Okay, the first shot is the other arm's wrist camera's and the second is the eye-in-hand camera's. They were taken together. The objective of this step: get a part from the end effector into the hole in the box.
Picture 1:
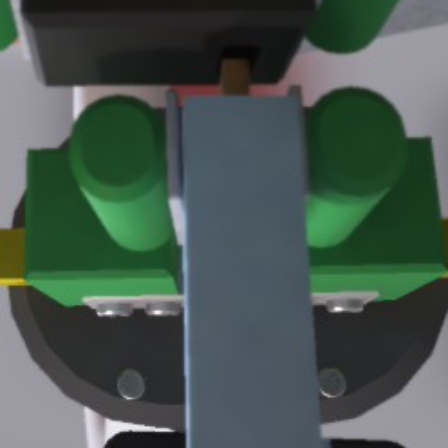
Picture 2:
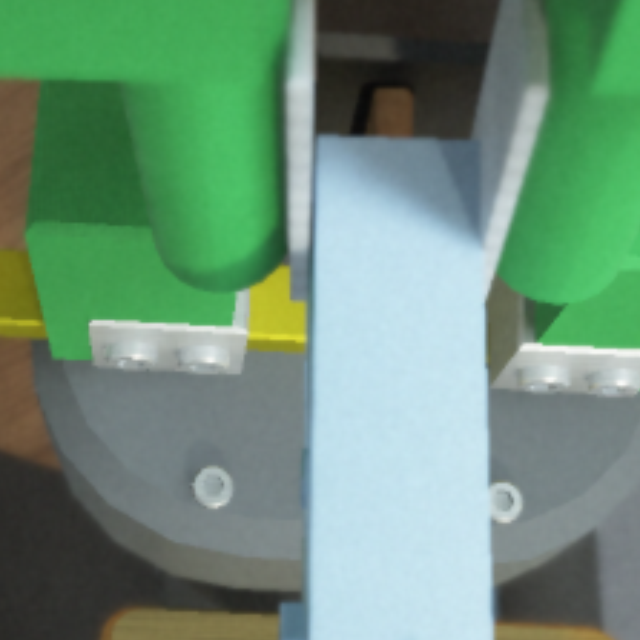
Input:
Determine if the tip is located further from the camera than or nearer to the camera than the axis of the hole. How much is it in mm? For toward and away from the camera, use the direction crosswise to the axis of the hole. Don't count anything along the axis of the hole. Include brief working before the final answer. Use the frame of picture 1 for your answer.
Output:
Picture 1: tip at [233, 74], hole at [237, 61]
Picture 2: tip at [387, 112], hole at [380, 113]
Let g be the gap along the axis, d the offset away from picture 1's camera, and s the offset to the right in picture 1
s ≈ -0.5 mm
In picture 1 it looks 1.3 mm out along the axis: 0.95 g + 0.33 d = 1.3
In picture 2 it looks 0.0 mm out along the axis: 0.89 g - 0.45 d = 0.0
Solving: g = 0.8 mm, d = 1.6 mm
Final answer: 1.6 mm further
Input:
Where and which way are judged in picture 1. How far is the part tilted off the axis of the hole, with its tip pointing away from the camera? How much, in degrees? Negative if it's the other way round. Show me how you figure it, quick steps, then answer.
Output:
If it were straight, the part would be seen about 72° from end-on
It's seen about 68° from end-on
Its tail end leans 72 - 68 = 4° nearer to the camera, so its tip points further from the camera
Final answer: 4
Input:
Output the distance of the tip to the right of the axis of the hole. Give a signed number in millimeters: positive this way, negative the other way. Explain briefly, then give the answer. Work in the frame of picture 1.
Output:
Tip at [233, 74], hole at [237, 61]
Gap along the axis ≈ 0.8 mm
Pushed straight in, it lands at [232, 66]
Its miss has a component of 4.9 px to the left
Scale that way ≈ 9.57 px/mm
Offset = 4.9 / 9.57 = 0.5 mm
Final answer: -0.5
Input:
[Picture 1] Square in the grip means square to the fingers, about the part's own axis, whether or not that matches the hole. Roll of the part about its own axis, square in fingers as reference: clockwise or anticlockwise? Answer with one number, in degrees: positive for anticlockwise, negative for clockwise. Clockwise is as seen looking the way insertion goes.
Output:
-2
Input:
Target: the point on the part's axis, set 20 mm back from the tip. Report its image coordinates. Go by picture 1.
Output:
[241, 266]
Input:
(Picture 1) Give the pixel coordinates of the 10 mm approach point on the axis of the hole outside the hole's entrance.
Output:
[242, 155]
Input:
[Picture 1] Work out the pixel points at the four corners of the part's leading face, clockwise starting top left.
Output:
[222, 59], [248, 59], [242, 88], [219, 88]
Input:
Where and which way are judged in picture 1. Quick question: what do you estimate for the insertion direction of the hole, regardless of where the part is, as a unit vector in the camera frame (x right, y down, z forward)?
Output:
[0.00, -0.92, 0.38]
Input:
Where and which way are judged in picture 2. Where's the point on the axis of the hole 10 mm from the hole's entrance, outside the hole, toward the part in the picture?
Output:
[379, 237]
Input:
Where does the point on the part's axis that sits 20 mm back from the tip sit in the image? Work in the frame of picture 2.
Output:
[388, 379]
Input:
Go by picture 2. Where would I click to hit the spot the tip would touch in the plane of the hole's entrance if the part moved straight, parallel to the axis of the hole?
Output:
[388, 102]
